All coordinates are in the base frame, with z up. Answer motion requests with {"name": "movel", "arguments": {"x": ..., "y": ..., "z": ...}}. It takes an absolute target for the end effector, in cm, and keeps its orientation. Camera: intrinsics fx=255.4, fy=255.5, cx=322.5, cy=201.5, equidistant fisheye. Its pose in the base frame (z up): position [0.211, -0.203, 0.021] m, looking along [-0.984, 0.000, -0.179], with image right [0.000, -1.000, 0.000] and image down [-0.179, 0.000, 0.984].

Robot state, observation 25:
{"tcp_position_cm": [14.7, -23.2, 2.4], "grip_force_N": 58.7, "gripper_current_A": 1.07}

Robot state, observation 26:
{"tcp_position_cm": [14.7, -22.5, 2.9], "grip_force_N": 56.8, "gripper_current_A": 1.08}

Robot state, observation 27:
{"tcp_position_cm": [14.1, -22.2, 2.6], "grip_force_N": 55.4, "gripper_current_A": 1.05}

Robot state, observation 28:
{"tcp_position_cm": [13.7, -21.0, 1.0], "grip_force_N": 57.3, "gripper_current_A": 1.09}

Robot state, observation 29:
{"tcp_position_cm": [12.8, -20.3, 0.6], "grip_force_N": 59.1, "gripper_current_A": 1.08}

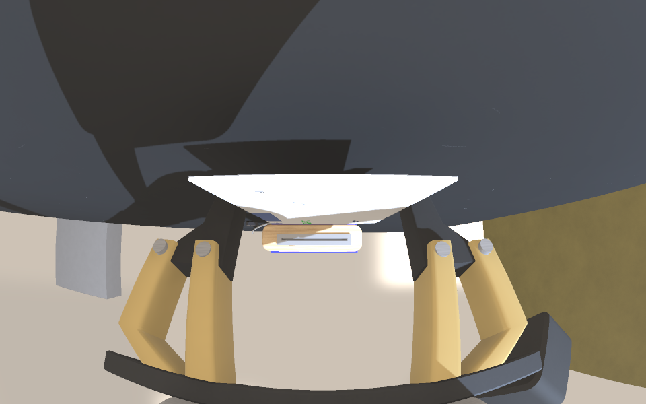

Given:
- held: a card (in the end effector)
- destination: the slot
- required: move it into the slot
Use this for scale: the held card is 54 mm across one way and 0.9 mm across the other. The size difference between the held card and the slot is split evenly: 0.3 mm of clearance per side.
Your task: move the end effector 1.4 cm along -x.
{"name": "movel", "arguments": {"x": 11.4, "y": -20.3, "z": 0.6}}

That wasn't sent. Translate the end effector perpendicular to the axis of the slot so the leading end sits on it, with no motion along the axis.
{"name": "movel", "arguments": {"x": 12.8, "y": -19.6, "z": 1.2}}
